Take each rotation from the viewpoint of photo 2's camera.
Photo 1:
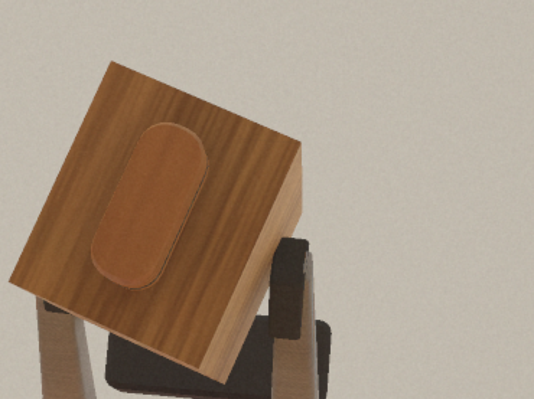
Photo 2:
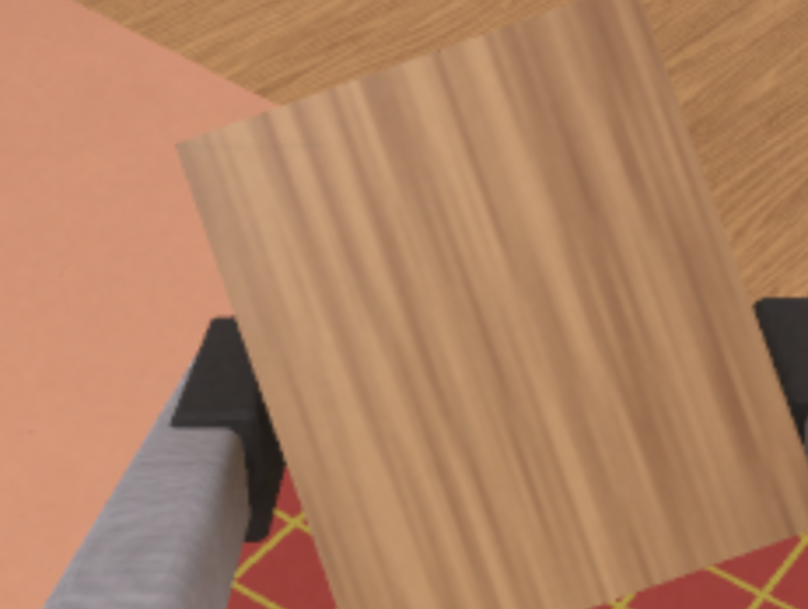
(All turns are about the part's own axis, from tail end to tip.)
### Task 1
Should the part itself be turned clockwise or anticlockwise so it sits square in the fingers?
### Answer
Clockwise

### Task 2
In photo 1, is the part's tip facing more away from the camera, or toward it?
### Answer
Toward

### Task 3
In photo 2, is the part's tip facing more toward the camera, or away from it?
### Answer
Away
